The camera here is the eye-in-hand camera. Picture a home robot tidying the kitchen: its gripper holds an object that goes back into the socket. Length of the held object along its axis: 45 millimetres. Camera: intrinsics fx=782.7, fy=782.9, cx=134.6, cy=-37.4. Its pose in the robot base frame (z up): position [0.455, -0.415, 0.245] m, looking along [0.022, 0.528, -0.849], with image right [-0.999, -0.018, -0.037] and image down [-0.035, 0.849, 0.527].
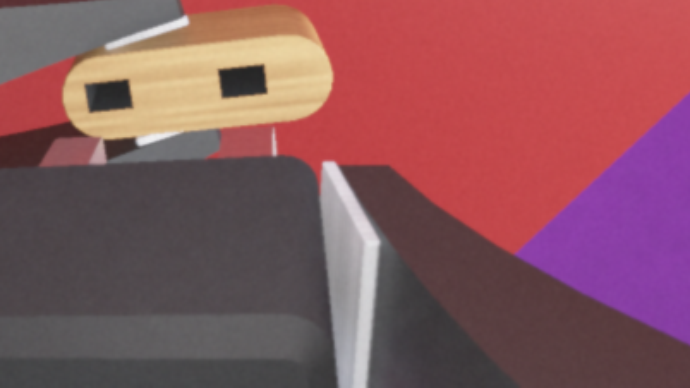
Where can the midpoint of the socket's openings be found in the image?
(175, 88)
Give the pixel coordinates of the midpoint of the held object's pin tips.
(164, 145)
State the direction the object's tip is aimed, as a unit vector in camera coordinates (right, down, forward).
[0.18, -0.23, 0.96]
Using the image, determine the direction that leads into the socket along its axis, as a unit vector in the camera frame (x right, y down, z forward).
[0.08, -0.22, 0.97]
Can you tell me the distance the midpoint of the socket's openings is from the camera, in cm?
12.9 cm
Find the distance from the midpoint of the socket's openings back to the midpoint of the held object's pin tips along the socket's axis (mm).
26.7
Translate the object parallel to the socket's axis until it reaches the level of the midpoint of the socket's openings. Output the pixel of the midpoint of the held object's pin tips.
(171, 71)
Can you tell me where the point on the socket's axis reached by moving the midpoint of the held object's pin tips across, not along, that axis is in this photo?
(168, 167)
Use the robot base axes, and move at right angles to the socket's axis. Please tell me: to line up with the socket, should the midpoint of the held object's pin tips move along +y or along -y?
+y
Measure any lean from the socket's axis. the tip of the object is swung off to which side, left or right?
right
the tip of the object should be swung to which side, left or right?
left
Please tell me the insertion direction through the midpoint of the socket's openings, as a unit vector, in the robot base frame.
[-0.05, 0.32, -0.95]
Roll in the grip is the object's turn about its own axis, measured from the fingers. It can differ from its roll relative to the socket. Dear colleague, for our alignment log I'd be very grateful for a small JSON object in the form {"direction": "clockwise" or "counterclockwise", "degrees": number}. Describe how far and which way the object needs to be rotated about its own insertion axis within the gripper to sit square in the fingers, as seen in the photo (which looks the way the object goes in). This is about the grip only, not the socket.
{"direction": "clockwise", "degrees": 9}
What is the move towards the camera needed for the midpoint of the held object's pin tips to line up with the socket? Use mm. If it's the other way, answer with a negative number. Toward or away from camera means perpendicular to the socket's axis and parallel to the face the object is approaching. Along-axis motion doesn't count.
-3.0
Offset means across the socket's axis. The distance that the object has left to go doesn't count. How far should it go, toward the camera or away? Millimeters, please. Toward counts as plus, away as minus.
-3.0 mm
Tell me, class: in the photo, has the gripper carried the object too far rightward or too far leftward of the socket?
It has carried it too far leftward.
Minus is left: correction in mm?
0.9 mm
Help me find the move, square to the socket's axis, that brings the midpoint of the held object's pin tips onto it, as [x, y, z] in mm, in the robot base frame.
[-0.7, 2.9, 1.0]
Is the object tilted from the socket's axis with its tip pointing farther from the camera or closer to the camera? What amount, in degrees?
1 degree closer
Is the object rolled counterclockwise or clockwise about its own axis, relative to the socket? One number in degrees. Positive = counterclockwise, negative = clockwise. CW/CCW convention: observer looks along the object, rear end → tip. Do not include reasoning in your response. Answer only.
0
